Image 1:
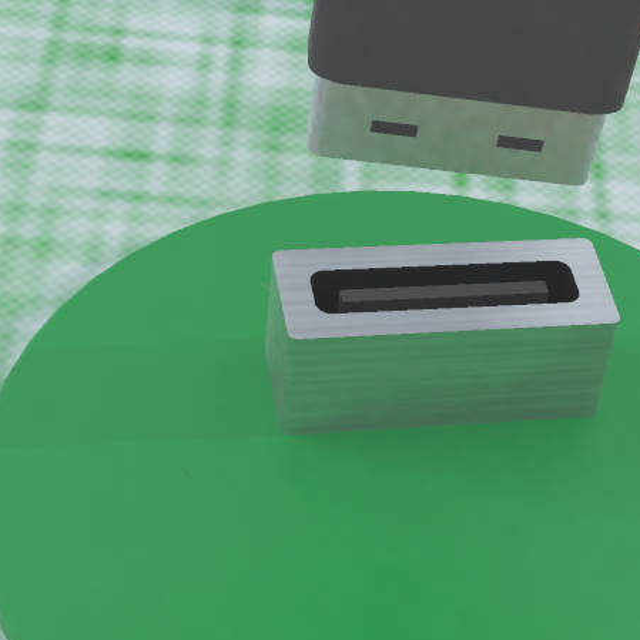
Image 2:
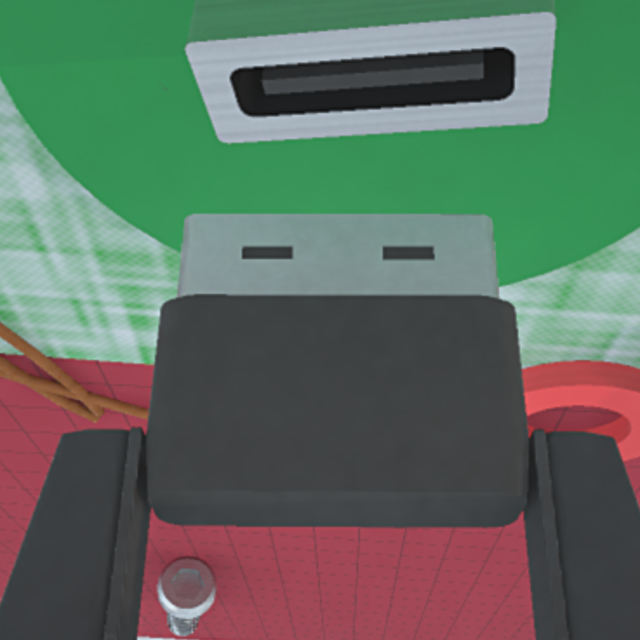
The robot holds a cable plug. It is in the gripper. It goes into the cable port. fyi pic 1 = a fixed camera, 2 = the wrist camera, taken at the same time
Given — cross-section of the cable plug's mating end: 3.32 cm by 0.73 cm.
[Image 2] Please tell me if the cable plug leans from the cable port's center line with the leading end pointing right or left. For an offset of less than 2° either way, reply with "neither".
Left

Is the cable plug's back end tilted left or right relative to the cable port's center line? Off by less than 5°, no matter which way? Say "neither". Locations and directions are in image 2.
neither

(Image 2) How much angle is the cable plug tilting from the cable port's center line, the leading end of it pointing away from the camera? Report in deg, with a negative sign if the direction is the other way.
+1

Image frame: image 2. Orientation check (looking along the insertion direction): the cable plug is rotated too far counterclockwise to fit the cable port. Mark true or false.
False

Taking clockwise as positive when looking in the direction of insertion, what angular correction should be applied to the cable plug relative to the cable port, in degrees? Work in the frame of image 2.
-9°

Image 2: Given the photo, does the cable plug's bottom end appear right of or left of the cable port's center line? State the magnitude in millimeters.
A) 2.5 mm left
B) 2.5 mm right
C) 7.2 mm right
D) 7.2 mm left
A

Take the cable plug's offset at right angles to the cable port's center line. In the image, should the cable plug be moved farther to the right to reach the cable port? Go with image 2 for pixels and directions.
Yes

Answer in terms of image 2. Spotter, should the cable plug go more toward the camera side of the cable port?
Yes

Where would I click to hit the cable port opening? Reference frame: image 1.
[445, 286]

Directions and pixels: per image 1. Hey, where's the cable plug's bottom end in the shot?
[447, 153]

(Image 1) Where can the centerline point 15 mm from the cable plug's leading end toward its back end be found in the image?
[471, 47]

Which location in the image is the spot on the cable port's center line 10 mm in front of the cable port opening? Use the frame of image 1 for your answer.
[455, 226]

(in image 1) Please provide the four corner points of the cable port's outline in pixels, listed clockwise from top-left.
[307, 270], [567, 259], [582, 302], [317, 314]

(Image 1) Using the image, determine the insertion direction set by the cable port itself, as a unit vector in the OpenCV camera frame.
[-0.12, 0.71, 0.70]

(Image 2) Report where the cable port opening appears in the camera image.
[370, 84]

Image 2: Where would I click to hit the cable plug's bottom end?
[338, 234]

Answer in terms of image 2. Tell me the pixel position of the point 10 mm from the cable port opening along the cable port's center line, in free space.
[366, 147]

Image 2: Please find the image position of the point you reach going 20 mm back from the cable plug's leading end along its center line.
[337, 394]

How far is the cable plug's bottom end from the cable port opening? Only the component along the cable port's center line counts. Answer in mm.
21.7 mm

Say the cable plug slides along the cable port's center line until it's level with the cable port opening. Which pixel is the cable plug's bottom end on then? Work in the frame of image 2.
[349, 89]

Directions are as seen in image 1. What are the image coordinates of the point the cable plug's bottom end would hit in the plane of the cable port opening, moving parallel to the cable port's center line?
[426, 290]
